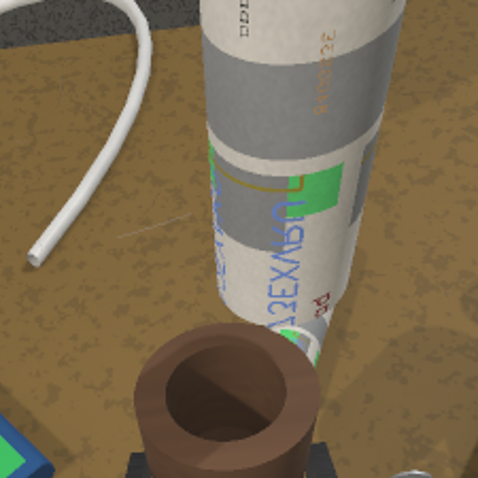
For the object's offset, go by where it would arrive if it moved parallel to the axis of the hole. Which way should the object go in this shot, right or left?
It should go left.

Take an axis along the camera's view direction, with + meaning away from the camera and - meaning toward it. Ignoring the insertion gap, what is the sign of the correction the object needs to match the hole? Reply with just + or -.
-

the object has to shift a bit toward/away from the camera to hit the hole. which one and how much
toward, 12 mm

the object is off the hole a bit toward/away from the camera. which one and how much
away, 12 mm

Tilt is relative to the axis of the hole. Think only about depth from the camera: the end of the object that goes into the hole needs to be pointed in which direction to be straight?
Toward the camera

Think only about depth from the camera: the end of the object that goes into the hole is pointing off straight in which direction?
Away from the camera
